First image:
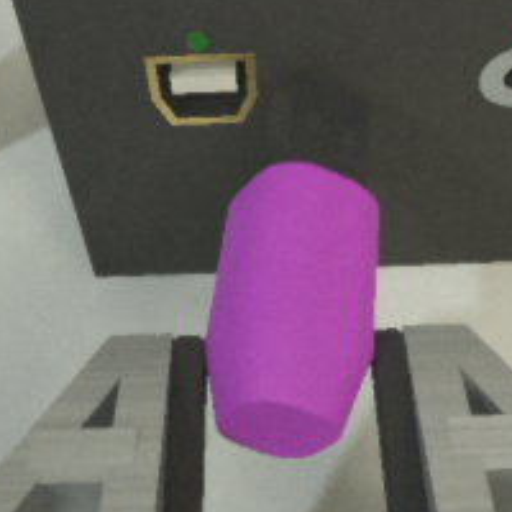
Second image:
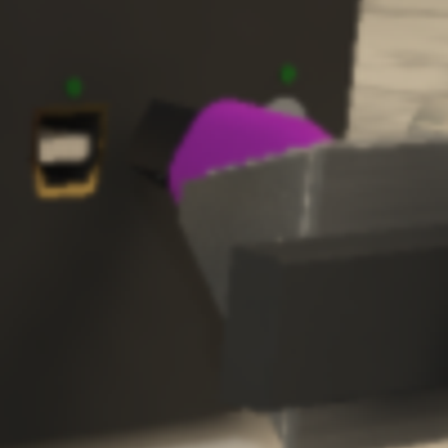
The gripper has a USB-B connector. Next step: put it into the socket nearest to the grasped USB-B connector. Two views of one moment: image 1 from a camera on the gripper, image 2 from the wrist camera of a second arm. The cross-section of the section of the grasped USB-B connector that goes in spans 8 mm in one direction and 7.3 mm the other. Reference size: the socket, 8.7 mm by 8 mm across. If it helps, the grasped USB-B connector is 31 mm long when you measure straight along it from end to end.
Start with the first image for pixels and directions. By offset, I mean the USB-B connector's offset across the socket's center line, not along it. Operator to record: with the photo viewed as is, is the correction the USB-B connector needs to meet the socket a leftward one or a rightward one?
Leftward

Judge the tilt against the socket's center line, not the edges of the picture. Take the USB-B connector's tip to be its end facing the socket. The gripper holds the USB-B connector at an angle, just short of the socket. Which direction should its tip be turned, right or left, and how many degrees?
Left, 8 degrees

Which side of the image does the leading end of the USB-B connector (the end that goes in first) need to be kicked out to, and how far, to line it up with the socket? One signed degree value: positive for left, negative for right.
8°

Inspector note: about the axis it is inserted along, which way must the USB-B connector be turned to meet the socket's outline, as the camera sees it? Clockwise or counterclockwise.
counterclockwise

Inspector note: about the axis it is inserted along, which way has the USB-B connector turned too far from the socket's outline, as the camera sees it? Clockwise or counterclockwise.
clockwise

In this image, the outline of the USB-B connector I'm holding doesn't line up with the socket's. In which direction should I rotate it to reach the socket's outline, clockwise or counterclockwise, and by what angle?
Counterclockwise, 31°.
